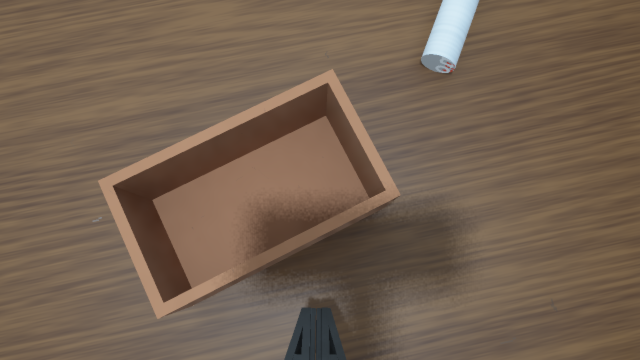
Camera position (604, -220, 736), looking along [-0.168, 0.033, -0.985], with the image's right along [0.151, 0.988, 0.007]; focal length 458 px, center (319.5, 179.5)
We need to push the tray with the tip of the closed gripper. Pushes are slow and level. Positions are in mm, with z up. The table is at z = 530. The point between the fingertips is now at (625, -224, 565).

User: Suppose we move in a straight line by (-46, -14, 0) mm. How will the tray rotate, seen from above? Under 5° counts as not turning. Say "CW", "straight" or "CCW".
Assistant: straight

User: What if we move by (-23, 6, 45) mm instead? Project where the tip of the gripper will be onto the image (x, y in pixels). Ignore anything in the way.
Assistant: (325, 253)

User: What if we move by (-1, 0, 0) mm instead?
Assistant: (314, 319)

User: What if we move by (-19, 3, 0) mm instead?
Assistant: (315, 267)

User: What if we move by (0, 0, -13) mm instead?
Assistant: (315, 317)
